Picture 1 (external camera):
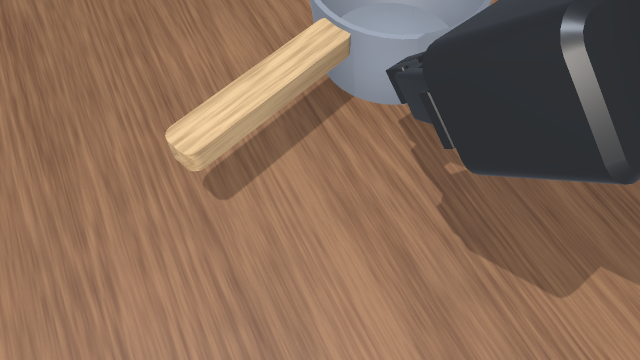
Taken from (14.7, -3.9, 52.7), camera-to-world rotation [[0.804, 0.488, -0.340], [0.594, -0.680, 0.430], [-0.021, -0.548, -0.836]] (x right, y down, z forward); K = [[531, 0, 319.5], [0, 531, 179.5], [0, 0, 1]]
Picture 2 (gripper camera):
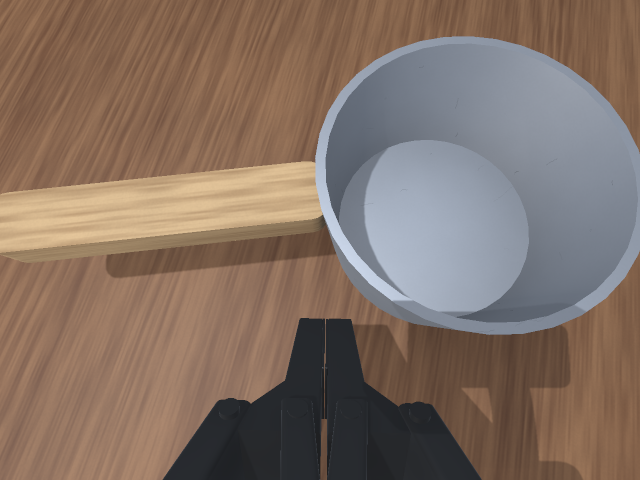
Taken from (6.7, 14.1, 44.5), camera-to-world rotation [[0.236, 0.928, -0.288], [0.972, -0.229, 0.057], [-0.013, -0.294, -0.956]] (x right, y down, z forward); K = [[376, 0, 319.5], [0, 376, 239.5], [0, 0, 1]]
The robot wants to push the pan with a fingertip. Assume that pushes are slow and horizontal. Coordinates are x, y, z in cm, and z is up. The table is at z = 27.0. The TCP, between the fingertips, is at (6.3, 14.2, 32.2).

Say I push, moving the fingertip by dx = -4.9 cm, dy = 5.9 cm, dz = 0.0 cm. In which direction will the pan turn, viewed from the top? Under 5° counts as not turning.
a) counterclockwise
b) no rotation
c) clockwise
b

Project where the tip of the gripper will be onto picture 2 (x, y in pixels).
(450, 166)

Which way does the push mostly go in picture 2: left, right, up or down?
up
